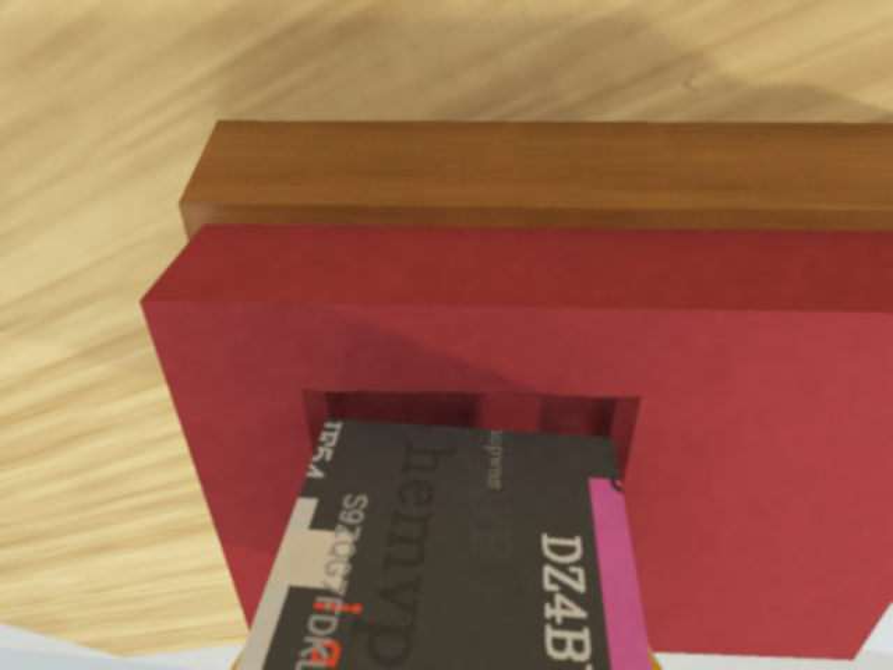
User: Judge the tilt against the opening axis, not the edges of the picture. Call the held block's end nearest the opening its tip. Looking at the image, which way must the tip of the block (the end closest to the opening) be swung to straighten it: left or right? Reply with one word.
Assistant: left

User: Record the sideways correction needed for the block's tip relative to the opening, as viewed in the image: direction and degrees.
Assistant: Left, 3°

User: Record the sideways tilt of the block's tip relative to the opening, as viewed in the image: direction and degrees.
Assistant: Right, 3°
